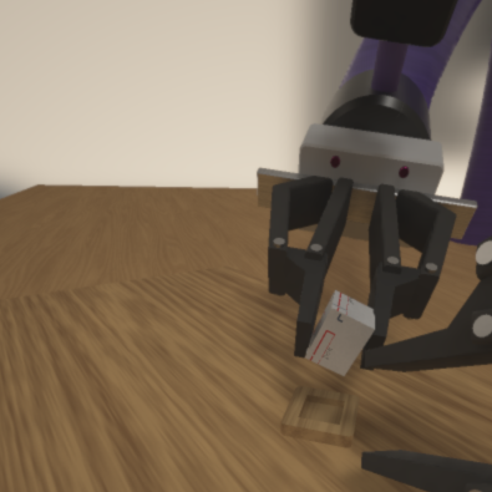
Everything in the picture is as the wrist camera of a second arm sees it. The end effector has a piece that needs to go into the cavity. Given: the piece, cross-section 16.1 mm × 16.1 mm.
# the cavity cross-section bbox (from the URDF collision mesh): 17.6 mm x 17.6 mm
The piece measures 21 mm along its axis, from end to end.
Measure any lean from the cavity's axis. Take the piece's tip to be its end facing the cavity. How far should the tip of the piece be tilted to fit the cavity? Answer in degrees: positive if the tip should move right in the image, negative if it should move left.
+22°
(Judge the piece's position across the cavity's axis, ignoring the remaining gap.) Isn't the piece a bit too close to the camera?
Yes
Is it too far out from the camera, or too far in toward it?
Too far in toward the camera, 2.2 mm.
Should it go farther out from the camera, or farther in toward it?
Farther out from the camera, 2.2 mm.
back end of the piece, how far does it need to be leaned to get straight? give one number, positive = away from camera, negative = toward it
+4°
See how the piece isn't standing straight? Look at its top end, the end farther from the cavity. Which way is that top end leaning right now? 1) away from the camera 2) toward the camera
2
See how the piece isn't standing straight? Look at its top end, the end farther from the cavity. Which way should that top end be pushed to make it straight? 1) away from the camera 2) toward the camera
1
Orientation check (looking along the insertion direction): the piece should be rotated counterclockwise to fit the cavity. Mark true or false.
False
